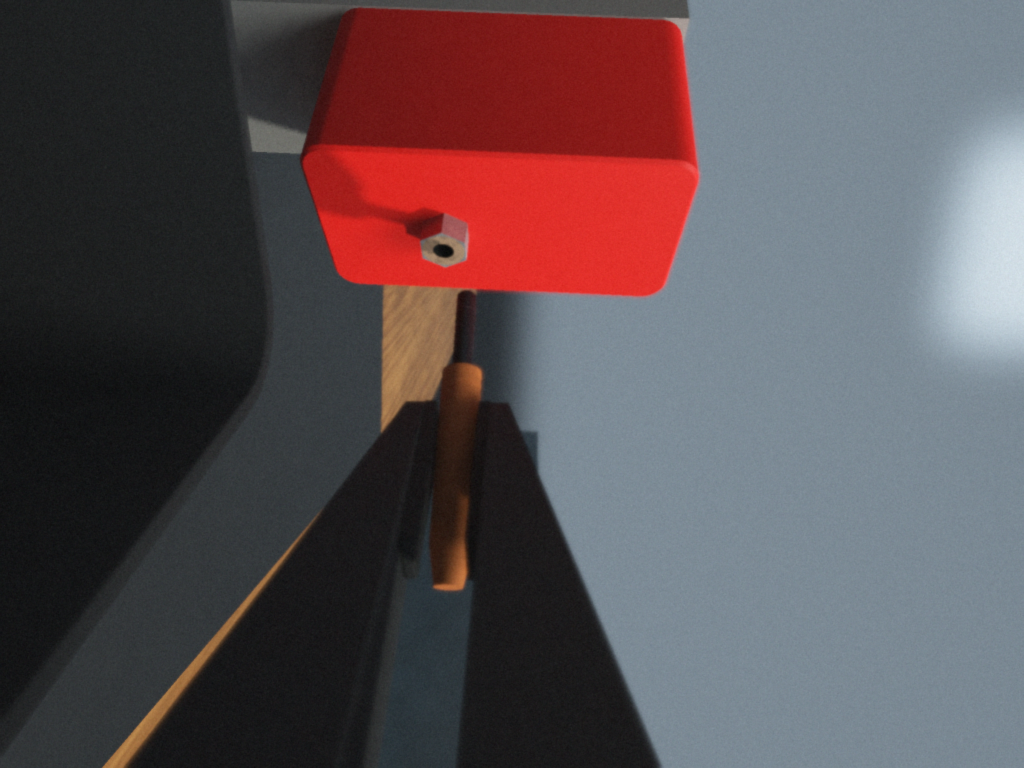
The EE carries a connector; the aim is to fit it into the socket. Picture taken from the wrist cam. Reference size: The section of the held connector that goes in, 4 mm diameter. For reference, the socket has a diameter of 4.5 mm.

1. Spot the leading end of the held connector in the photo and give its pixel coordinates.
[466, 293]
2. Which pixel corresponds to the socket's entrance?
[443, 250]
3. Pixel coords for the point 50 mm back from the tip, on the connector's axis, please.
[451, 538]
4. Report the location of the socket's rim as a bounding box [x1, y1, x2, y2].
[432, 243, 454, 257]
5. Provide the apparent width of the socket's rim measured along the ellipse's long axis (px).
22 px
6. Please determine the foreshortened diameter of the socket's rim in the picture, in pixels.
14 px
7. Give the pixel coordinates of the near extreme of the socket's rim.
[444, 243]
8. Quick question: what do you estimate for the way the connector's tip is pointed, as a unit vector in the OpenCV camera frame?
[0.02, -0.89, 0.45]
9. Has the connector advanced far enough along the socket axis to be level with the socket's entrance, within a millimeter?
no
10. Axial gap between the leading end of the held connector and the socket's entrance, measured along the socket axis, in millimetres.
10 mm
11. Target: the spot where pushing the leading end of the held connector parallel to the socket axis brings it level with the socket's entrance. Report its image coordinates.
[470, 256]
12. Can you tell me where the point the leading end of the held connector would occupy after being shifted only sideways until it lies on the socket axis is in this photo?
[438, 288]
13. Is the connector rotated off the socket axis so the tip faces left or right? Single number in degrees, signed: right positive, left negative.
-2
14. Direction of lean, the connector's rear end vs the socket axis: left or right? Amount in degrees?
right, 2°
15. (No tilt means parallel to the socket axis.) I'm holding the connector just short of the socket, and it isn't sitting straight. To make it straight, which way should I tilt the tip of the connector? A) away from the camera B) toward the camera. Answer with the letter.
A
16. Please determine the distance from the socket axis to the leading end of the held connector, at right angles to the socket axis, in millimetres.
6 mm
